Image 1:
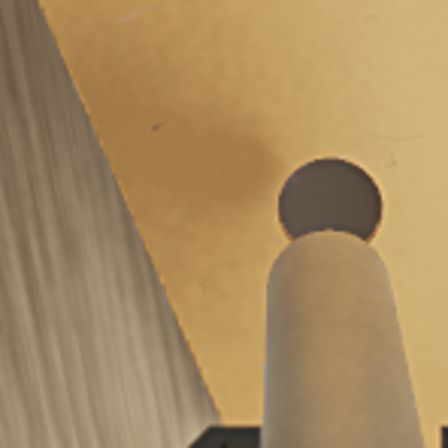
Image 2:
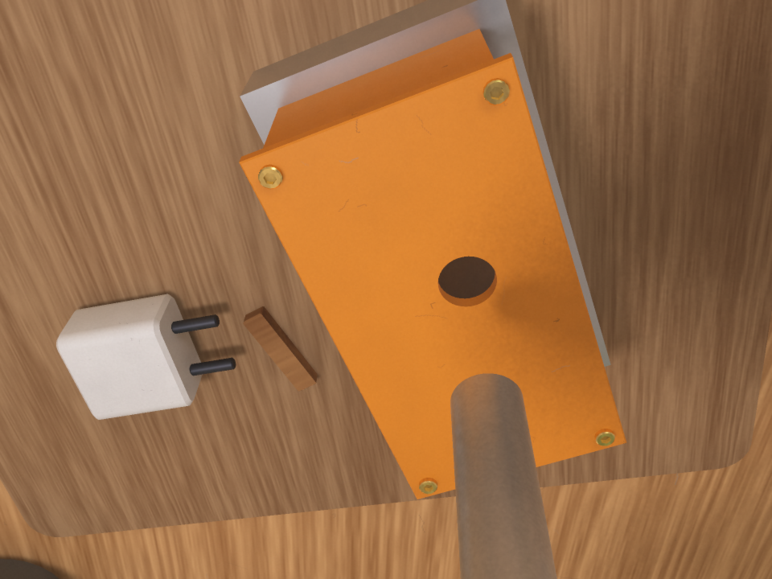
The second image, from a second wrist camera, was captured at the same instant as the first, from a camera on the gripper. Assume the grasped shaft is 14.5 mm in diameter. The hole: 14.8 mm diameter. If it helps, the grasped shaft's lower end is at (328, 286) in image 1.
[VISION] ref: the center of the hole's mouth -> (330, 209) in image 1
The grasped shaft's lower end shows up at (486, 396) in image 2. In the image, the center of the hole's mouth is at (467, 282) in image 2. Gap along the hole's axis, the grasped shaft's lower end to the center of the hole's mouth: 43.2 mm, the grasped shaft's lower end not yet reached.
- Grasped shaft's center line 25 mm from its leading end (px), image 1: (334, 351)
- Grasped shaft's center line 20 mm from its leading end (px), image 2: (494, 469)
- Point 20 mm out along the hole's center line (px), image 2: (475, 327)
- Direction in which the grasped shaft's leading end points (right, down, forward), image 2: [0.04, -0.53, 0.85]
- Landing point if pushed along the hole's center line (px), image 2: (466, 284)
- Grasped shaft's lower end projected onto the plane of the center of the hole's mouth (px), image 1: (332, 203)

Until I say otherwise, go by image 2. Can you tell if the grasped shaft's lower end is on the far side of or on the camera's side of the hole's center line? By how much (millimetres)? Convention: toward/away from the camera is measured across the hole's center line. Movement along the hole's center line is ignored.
1 mm to the far side

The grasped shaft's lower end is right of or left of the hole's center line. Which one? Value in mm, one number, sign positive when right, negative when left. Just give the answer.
0

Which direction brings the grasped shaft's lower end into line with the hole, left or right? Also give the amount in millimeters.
0 mm

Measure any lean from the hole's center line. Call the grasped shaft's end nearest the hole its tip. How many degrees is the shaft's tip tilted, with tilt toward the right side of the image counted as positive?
2°

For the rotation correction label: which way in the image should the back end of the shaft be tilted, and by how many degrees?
Right, 2°
